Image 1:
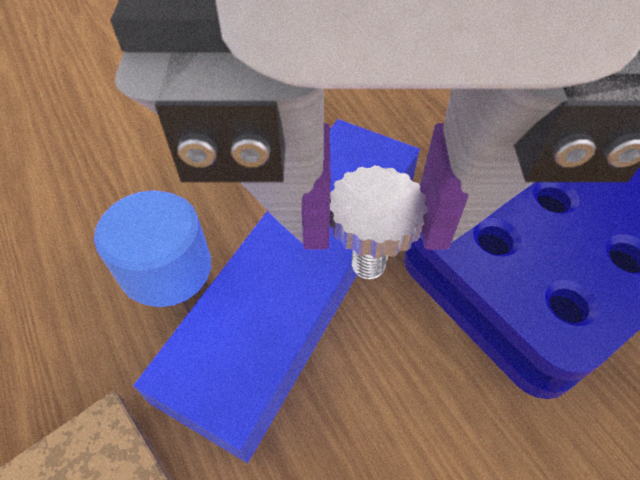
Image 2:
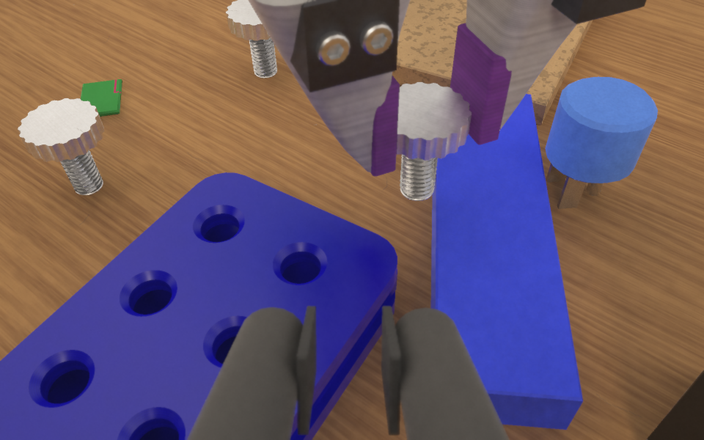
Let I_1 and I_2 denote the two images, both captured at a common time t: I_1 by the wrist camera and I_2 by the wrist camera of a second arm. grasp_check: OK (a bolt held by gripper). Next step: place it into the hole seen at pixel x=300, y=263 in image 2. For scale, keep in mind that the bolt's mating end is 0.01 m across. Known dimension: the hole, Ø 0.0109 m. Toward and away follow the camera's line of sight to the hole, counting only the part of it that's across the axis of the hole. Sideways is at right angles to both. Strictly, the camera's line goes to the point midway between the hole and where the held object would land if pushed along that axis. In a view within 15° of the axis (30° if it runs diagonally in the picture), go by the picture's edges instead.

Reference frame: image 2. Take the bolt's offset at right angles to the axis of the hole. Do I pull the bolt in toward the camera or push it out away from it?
Pull it in toward the camera, 25.7 mm.
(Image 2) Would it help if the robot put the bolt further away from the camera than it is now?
No
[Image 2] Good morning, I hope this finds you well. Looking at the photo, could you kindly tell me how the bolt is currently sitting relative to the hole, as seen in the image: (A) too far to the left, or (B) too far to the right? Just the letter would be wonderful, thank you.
B
